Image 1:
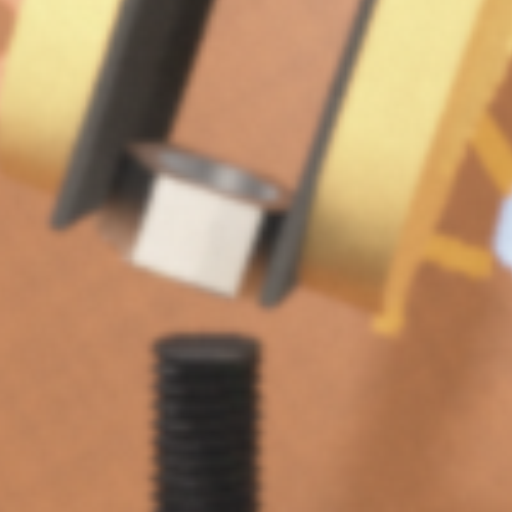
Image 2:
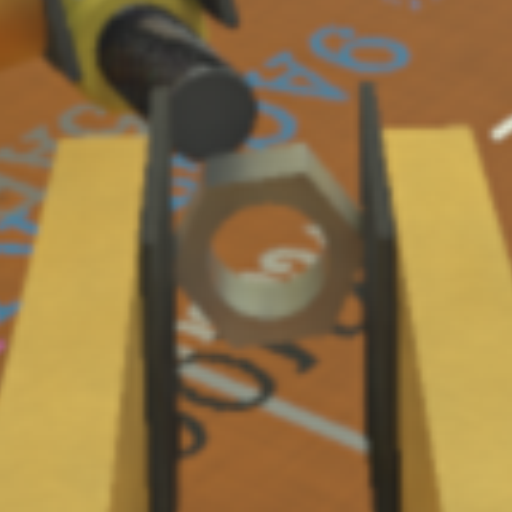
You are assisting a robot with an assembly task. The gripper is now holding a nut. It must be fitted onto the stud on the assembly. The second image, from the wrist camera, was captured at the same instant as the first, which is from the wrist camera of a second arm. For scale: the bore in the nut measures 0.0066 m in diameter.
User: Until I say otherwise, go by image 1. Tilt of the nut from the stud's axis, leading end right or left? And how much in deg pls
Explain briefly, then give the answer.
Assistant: Leading end at (189, 265)
10 mm back along its center line: (248, 89)
If it were straight, that would be at (190, 78)
The difference has a component of 57.9 px right
At about 19.04 px/mm, that's 57.9 / 19.04 = 3.0 mm
Its rear end leans asin(3.0 / 10) = 17° that way, so its leading end points left
=> left, 17°
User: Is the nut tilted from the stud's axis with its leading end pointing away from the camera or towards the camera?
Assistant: away
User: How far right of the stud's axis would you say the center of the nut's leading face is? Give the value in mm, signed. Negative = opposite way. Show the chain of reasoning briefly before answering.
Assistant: Leading end at (189, 265), stud at (206, 341)
Gap along the axis ≈ 2.8 mm
Pushed straight on, it lands at (189, 318)
Its miss has a component of 17.8 px left
Scale that way ≈ 19.13 px/mm
Offset = 17.8 / 19.13 = 0.9 mm
=> -0.9
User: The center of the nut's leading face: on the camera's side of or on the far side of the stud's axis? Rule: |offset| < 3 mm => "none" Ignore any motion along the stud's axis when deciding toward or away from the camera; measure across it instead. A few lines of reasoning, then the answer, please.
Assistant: Image 1: leading end at (189, 265), stud at (206, 341)
Image 2: leading end at (267, 228), stud at (210, 116)
Let g be the gap along the axis, d the offset away from image 1's camera, and s the offset to the right in image 1
s ≈ -0.9 mm
In image 1 it looks 4.0 mm out along the axis: 0.98 g + 0.19 d = 4.0
In image 2 it looks 6.7 mm out along the axis: 0.42 g + 0.79 d - 0.44 s = 6.7
Solving: g = 2.8 mm, d = 6.5 mm
=> far side
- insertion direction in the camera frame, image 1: [0.00, 0.99, 0.17]
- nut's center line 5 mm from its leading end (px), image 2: (268, 260)
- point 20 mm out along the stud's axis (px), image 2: (330, 231)
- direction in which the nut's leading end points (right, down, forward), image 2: [0.00, -0.23, 0.97]
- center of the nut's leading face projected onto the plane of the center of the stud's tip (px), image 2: (251, 212)
